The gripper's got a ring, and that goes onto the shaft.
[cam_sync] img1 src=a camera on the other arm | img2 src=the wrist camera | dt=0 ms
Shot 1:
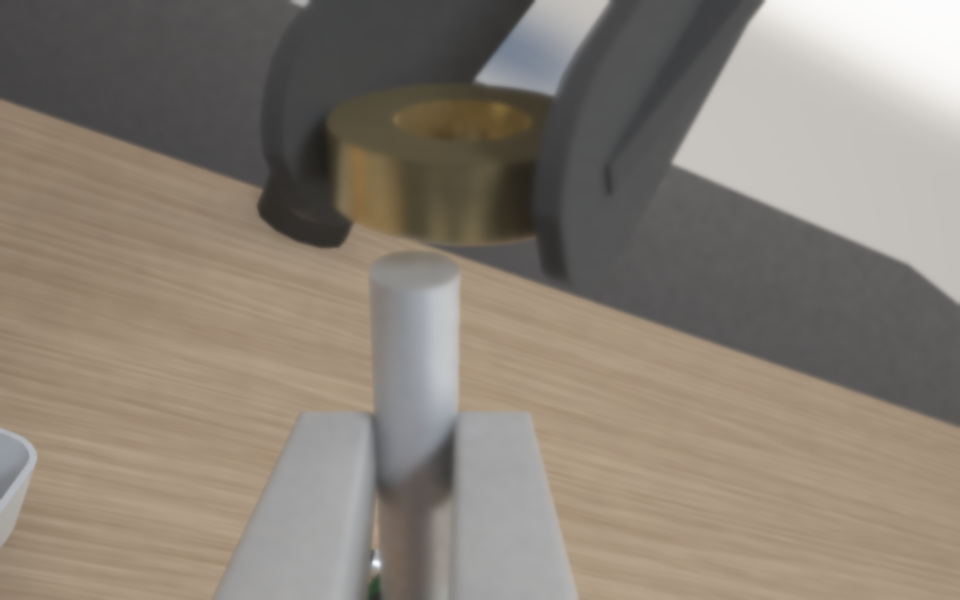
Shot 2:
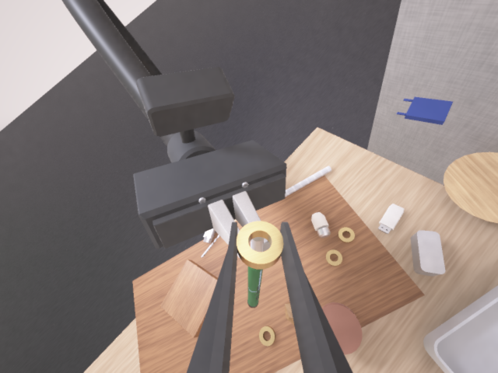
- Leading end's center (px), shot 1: [461, 192]
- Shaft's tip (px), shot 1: [414, 269]
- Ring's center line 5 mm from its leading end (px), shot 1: [462, 137]
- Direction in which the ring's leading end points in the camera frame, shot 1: [-0.02, 0.88, 0.47]
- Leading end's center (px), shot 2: [259, 247]
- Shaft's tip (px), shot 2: [257, 235]
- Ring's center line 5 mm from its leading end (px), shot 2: [259, 242]
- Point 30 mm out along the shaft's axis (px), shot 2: [259, 200]
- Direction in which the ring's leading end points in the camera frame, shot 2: [0.00, 0.68, 0.73]
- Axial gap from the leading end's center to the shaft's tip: 4 mm
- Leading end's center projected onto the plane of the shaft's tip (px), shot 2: [259, 250]
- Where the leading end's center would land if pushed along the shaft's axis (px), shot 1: [461, 231]
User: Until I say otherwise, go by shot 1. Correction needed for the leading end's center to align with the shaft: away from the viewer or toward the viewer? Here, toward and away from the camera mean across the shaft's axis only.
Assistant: Toward
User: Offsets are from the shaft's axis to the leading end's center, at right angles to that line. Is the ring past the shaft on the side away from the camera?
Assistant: Yes
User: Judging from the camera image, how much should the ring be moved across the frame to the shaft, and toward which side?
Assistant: 4 mm toward the left
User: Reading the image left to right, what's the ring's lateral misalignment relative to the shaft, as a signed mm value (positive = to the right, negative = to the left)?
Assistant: +4 mm
